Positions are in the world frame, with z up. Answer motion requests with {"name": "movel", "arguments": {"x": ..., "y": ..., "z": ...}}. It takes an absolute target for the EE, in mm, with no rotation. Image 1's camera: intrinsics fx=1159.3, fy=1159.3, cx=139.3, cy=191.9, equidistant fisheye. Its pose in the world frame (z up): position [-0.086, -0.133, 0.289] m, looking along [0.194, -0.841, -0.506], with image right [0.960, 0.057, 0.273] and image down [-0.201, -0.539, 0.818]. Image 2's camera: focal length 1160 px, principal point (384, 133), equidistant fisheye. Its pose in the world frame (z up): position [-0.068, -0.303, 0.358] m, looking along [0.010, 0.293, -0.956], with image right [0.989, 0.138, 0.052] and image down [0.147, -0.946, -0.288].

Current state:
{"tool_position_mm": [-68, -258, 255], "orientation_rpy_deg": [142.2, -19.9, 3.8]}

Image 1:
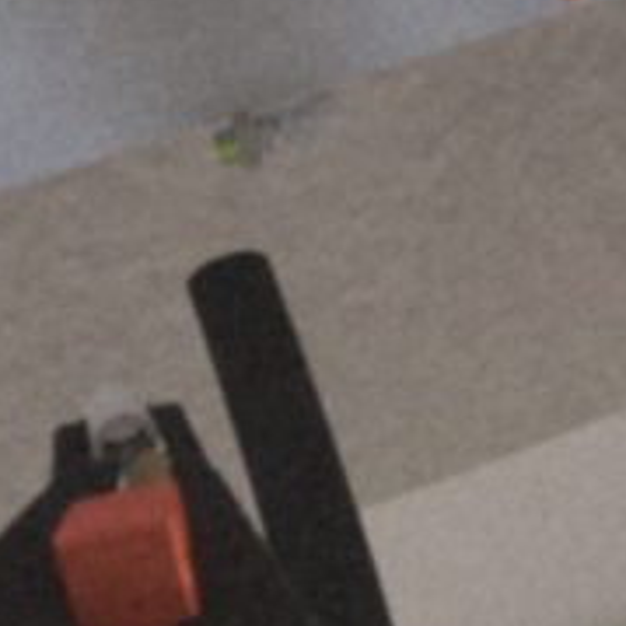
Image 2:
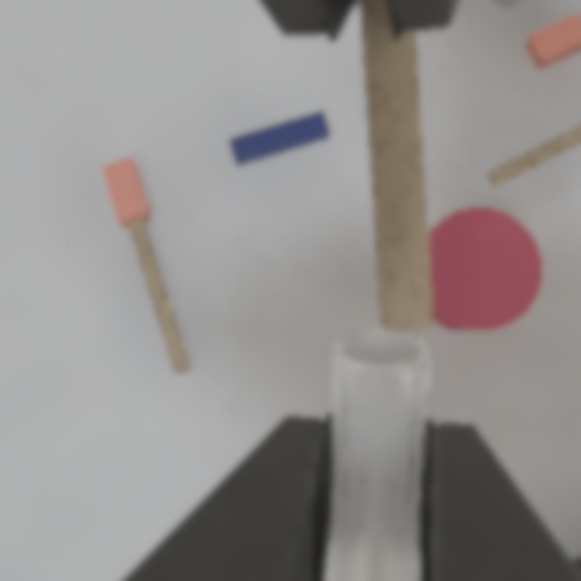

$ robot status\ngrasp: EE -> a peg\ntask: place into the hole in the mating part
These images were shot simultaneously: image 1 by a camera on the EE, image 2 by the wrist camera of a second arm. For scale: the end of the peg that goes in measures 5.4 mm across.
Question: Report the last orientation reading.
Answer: [142.2, -19.9, 3.8]

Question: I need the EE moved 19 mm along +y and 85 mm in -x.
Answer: {"name": "movel", "arguments": {"x": -153, "y": -239, "z": 255}}

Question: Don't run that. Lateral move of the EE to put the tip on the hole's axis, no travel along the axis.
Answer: {"name": "movel", "arguments": {"x": -70, "y": -257, "z": 253}}
